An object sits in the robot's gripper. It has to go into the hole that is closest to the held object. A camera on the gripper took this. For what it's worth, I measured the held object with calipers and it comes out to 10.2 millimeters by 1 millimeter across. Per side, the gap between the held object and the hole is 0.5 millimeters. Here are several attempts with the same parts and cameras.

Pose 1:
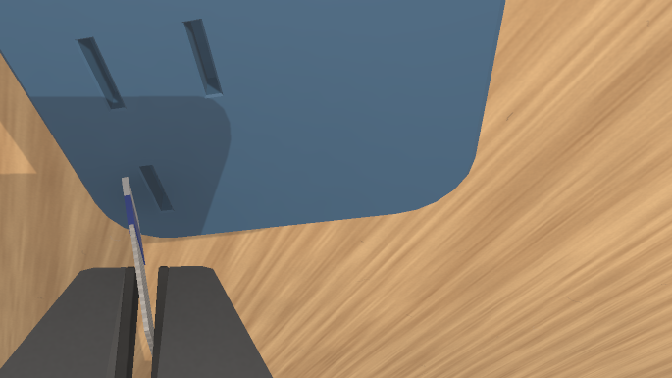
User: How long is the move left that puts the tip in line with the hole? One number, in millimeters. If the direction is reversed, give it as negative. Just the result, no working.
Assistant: -3.9
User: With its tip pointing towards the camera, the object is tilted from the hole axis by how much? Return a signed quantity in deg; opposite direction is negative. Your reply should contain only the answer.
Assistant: -6.2
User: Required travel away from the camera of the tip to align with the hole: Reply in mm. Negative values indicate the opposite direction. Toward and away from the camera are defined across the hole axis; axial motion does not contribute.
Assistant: -1.8
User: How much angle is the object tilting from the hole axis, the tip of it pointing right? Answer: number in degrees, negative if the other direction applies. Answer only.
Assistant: -13.0
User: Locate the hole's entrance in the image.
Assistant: (156, 190)
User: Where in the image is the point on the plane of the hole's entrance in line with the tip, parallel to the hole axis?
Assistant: (131, 193)
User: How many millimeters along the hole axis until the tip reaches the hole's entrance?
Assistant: 1.3 mm

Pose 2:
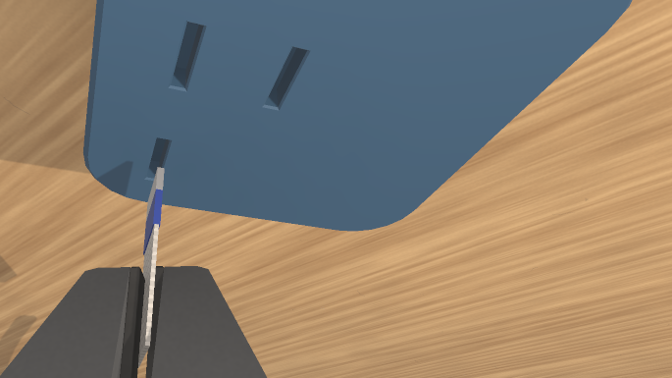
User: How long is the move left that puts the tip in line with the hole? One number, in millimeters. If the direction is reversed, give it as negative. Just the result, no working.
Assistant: 0.0
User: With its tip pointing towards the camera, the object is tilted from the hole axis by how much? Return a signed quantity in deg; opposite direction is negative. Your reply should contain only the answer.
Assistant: -0.1
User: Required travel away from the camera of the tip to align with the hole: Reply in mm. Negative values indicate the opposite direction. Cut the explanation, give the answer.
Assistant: -0.1
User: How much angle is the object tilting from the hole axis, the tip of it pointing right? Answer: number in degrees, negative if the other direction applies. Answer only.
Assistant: 0.1
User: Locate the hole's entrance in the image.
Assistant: (157, 160)
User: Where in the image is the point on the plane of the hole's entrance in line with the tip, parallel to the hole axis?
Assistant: (157, 161)
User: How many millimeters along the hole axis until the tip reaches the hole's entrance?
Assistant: 4.9 mm
